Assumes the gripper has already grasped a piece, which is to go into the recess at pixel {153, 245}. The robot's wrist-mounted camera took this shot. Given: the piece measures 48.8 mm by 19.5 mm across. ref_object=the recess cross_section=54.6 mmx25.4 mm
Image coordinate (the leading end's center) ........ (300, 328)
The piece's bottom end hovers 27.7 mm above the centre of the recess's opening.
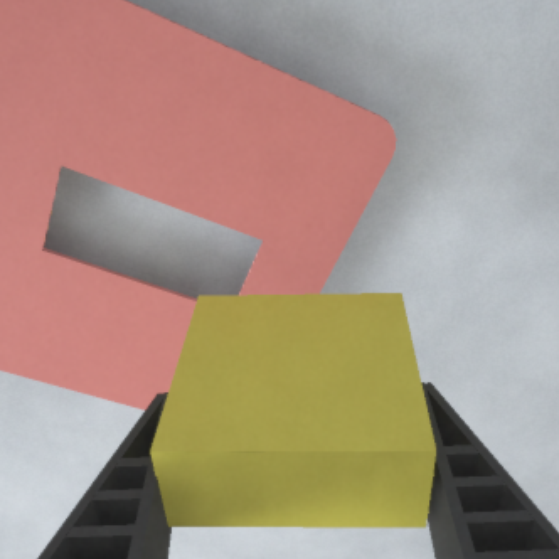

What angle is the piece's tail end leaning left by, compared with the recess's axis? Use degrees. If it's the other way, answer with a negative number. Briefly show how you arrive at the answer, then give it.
Leading end at (300, 328)
50 mm back along its center line: (294, 473)
If it were straight, that would be at (315, 481)
The difference has a component of 22.2 px left
At about 5.33 px/mm, that's 22.2 / 5.33 = 4.2 mm
Its tail end leans asin(4.2 / 50) = 5° that way, so its leading end points right
=> 5
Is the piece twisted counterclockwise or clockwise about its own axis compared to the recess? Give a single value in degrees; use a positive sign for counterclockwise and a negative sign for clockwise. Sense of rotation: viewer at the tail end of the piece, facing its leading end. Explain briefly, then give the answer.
Across its leading end, its midline runs from (203, 329) to (399, 327)
Matched to the recess, that would run from (207, 292) to (387, 362)
So it's rolled about 26° counterclockwise
=> 26
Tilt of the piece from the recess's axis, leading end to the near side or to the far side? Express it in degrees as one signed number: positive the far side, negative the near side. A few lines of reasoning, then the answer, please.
If it were straight, the piece would be seen about 35° from end-on
It's seen about 32° from end-on
Its tail end leans 35 - 32 = 3° to the near side, so its leading end points to the far side
=> 3
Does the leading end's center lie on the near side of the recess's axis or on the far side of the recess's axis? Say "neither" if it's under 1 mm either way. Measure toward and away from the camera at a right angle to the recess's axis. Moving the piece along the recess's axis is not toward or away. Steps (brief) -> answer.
Leading end at (300, 328), recess at (153, 245)
Gap along the axis ≈ 27.7 mm
Pushed straight in, it lands at (294, 272)
Its miss has a component of 13.7 px to the far side
Scale that way ≈ 3.2 px/mm
Offset = 13.7 / 3.2 = 4.3 mm
=> far side
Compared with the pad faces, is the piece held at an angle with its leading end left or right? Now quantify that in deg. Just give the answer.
3° right
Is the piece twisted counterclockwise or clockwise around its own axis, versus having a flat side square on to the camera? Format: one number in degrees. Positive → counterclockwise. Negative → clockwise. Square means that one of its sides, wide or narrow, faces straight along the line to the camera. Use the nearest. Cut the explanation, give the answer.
4
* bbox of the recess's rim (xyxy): [42, 165, 263, 313]
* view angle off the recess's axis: 29°
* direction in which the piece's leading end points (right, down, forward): [0.04, -0.59, 0.81]
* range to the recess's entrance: 17.9 cm
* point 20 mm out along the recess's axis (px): (143, 283)
